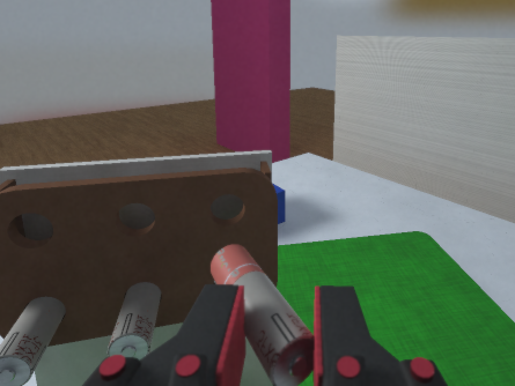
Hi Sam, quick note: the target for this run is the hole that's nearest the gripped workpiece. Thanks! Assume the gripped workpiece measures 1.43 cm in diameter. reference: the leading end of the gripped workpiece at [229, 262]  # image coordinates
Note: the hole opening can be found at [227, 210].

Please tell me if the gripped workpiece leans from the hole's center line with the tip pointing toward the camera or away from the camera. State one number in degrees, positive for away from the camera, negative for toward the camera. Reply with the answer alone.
1
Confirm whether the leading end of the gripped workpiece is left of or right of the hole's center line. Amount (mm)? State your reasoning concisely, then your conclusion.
Tip at [229, 262], hole at [227, 210]
Gap along the axis ≈ 30.7 mm
Pushed straight in, it lands at [226, 221]
Its miss has a component of 1.6 px left
Scale that way ≈ 2.33 px/mm
Offset = 1.6 / 2.33 = 0.7 mm
Final answer: left, 0.7 mm
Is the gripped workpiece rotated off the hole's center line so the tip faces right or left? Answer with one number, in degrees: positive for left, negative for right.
17
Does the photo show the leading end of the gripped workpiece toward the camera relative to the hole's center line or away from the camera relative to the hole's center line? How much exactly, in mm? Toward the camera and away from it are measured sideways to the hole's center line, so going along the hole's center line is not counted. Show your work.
Tip at [229, 262], hole at [227, 210]
Gap along the axis ≈ 30.7 mm
Pushed straight in, it lands at [226, 221]
Its miss has a component of 10.7 px away from the camera
Scale that way ≈ 2.05 px/mm
Offset = 10.7 / 2.05 = 5.2 mm
Final answer: away, 5.2 mm
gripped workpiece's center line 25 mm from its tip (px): [256, 303]
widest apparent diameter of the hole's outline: 35 px
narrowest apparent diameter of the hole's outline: 31 px
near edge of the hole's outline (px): [226, 194]
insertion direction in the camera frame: [-0.26, -0.21, 0.94]
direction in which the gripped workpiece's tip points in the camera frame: [-0.53, -0.16, 0.83]
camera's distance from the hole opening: 16.9 cm
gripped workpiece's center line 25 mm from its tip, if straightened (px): [233, 312]
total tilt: 17 degrees
